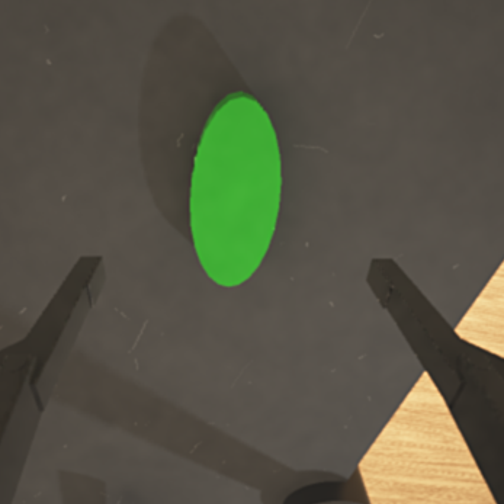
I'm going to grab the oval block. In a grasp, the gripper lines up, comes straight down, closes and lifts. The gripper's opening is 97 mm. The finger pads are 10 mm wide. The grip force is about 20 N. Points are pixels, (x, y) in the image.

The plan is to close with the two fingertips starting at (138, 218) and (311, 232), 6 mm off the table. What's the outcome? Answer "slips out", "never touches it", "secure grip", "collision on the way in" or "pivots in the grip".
secure grip
